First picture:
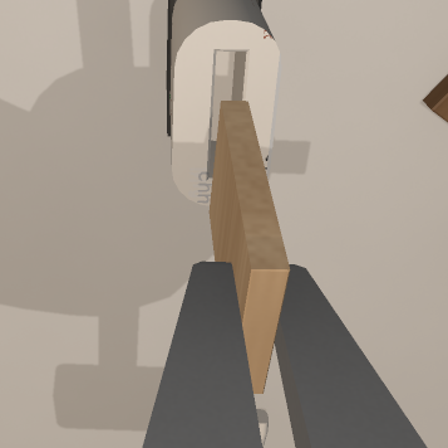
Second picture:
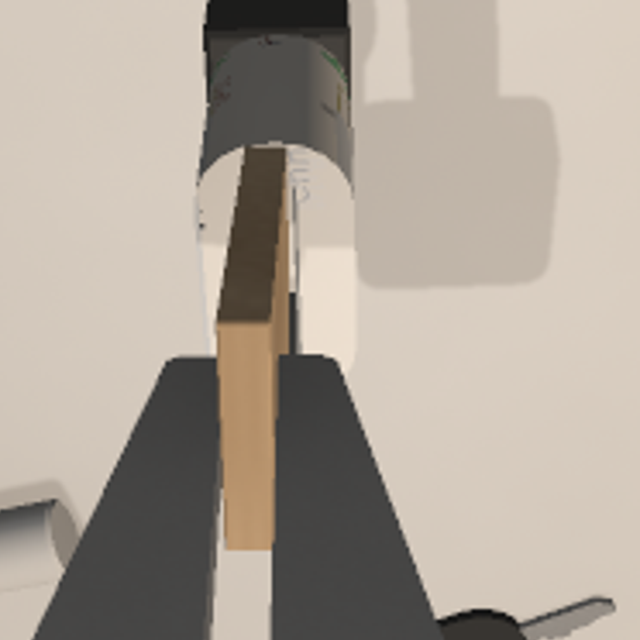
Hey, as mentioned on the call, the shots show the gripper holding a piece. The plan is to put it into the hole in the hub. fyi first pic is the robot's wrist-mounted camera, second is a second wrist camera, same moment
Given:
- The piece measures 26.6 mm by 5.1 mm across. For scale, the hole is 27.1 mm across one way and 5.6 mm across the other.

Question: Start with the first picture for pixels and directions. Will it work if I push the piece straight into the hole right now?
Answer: No. Swing the piece's tail end 6 degrees toward the camera, pivoting on its tip. Move the piece 1.4 mm right and 7.3 mm toward the camera. Then slide it straight in.
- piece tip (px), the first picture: (227, 159)
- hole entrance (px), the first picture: (226, 119)
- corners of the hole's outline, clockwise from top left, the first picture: (216, 52), (246, 52), (235, 179), (208, 179)
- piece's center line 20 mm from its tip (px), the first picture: (238, 224)
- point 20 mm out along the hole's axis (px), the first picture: (236, 168)
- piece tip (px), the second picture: (268, 244)
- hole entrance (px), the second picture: (273, 282)
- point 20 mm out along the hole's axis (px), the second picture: (270, 374)
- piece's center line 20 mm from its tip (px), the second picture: (259, 320)
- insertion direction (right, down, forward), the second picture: [0.00, -0.49, 0.87]
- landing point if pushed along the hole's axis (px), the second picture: (268, 233)
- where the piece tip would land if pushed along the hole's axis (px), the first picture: (226, 153)

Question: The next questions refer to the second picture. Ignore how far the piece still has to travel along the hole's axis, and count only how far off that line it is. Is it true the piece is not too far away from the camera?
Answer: Yes

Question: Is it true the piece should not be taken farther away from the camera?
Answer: No
